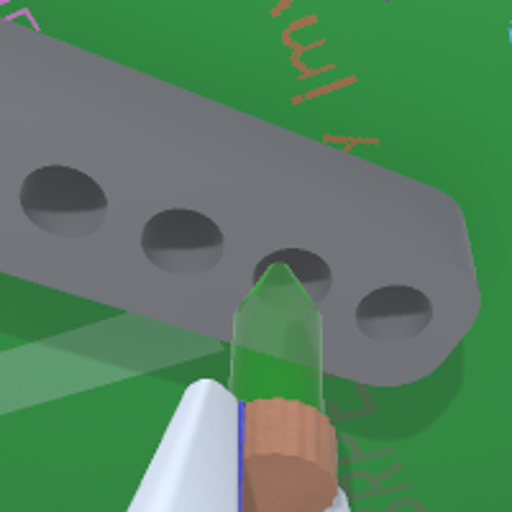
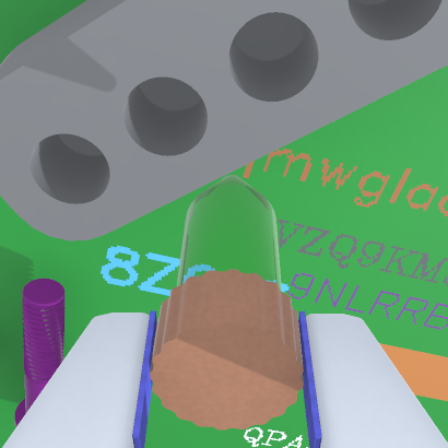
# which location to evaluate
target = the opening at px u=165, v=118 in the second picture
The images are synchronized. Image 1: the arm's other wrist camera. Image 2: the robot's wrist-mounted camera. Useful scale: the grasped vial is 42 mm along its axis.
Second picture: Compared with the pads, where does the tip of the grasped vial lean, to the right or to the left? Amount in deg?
Right, 0.9 deg

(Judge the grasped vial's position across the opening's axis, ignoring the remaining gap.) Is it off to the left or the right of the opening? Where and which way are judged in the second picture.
right

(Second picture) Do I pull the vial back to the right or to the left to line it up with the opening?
left

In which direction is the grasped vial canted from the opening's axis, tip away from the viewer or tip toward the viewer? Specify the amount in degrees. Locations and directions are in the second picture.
Away, 1.3 deg

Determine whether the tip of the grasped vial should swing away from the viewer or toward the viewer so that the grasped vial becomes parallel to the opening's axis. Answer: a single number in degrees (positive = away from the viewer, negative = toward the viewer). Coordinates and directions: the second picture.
-1.3

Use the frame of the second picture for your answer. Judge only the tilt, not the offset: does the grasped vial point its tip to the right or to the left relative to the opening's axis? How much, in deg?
Right, 0.9 deg

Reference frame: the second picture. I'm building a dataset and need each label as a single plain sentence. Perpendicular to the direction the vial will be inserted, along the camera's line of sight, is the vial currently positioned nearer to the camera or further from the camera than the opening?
It is positioned further from the camera.

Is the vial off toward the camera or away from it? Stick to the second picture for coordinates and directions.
away
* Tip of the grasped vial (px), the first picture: (279, 269)
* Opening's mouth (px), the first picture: (292, 280)
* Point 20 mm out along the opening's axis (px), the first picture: (292, 362)
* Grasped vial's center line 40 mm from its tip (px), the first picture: (273, 478)
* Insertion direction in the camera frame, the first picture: [0.00, -0.77, 0.64]
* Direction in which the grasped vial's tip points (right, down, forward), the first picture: [0.01, -0.78, 0.62]
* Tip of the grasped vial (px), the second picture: (232, 183)
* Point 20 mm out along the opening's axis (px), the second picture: (154, 179)
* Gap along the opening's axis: 11.8 mm
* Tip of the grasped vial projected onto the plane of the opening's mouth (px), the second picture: (232, 148)
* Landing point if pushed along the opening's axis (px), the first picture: (279, 222)

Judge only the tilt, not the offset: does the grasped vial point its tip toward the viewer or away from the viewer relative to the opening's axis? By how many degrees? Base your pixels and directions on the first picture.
Toward, 1.4 deg

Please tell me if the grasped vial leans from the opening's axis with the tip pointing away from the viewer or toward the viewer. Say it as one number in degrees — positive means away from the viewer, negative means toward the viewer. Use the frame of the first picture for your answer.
-1.4

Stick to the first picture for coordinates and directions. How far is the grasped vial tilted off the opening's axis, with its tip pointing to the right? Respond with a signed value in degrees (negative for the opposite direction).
+0.7

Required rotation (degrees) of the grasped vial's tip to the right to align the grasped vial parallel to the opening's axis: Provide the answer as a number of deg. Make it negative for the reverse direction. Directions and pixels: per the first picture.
-0.7
